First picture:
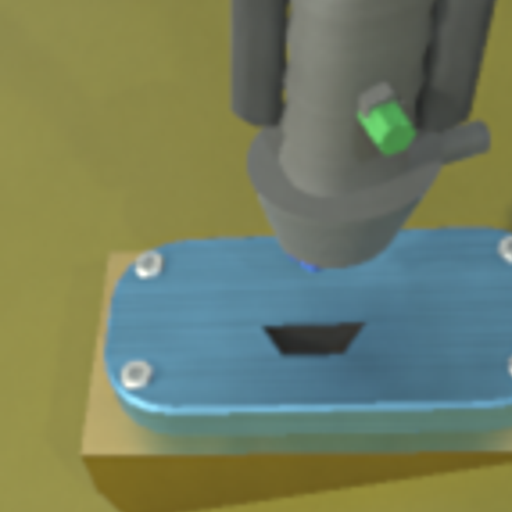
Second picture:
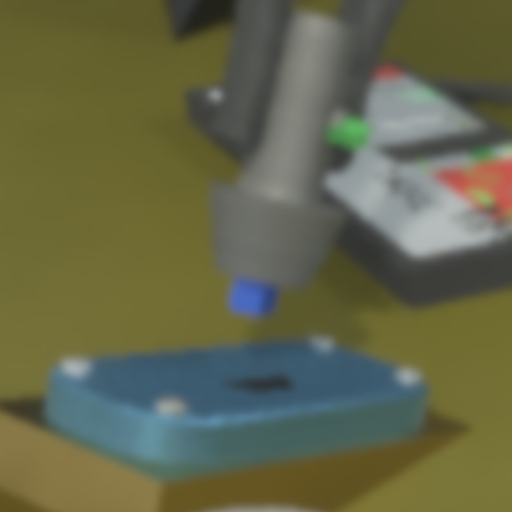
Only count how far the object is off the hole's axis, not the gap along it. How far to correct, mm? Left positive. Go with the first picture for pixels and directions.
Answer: 3.7 mm

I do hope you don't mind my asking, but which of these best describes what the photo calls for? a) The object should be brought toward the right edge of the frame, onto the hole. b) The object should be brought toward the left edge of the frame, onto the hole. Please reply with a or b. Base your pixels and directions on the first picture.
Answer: b

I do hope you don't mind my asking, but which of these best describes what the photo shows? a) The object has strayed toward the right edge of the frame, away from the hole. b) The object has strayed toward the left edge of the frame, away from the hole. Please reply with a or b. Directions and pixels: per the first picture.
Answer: a

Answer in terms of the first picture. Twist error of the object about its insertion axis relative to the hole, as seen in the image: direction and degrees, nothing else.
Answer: counterclockwise 25°

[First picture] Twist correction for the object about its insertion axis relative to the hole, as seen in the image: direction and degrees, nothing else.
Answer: clockwise 25°

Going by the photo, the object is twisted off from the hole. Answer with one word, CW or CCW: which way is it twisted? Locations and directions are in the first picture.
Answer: CCW

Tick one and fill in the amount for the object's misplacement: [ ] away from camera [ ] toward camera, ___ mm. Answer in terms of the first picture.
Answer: Away from camera, 6.9 mm

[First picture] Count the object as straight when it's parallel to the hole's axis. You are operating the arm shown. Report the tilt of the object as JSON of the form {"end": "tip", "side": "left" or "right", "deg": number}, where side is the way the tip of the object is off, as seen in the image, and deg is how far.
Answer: {"end": "tip", "side": "left", "deg": 7}

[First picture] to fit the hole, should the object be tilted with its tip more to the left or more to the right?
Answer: right

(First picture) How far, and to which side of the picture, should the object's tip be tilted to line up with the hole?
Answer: 7° to the right
